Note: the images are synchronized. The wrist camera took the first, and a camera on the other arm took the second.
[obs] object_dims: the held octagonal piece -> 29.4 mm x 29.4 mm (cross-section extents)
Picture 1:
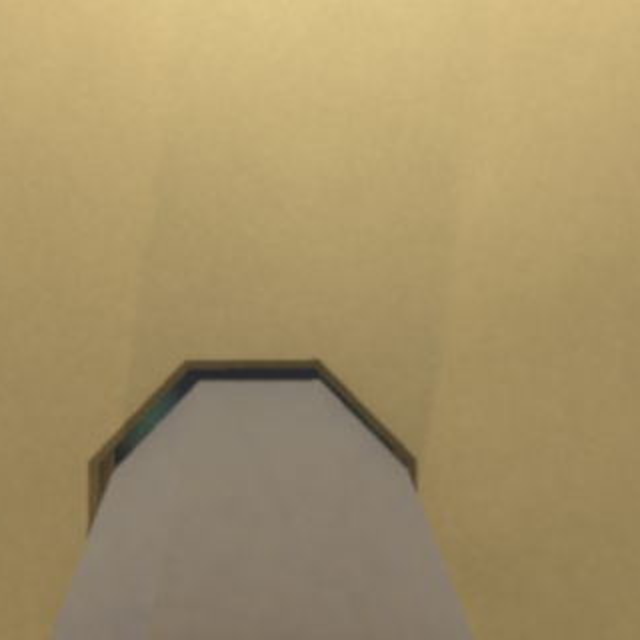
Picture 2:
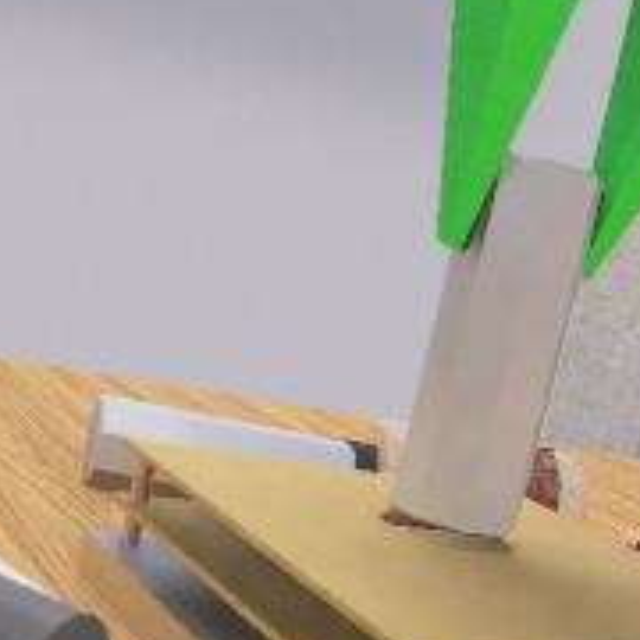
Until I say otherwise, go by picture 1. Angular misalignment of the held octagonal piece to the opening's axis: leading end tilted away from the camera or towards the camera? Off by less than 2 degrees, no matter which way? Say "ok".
ok
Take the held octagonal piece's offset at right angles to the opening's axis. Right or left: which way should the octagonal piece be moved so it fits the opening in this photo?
left
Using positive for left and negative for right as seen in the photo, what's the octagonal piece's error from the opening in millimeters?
-0.8 mm
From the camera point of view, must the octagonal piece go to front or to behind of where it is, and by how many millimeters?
To behind, 0.7 mm
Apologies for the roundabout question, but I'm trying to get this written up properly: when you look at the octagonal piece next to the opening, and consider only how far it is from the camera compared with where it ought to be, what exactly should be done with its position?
Move it farther from the camera
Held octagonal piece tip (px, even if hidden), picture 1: (260, 531)
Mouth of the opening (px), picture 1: (252, 532)
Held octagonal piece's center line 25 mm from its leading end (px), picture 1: (261, 621)
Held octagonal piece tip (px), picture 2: (451, 520)
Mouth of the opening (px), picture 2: (447, 530)
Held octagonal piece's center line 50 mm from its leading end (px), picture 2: (504, 316)
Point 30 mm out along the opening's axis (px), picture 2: (478, 409)
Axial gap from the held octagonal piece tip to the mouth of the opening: 2.4 mm
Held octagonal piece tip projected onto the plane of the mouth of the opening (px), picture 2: (448, 530)
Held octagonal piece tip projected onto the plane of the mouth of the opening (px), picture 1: (260, 524)
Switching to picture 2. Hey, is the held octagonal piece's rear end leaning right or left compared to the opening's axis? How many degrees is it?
0 degrees
